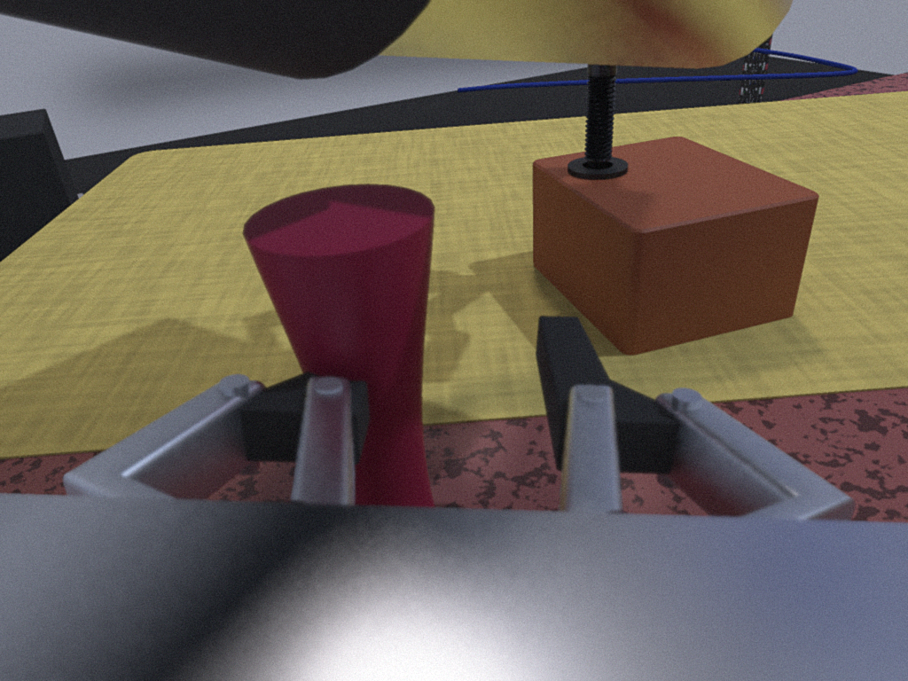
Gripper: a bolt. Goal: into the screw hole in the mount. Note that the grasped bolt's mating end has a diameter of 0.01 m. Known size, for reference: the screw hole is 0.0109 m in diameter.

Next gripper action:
It's lined up and straight, so guide it straight in.
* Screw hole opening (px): (597, 164)
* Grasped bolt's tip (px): (597, 158)
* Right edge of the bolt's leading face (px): (611, 158)
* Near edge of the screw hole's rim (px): (597, 169)
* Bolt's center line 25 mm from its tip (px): (601, 85)
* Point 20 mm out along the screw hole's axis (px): (600, 107)
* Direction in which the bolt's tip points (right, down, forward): [0.06, 0.85, 0.52]
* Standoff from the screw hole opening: 2 mm
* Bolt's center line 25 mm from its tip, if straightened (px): (601, 85)
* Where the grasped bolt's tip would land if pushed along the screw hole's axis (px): (597, 164)
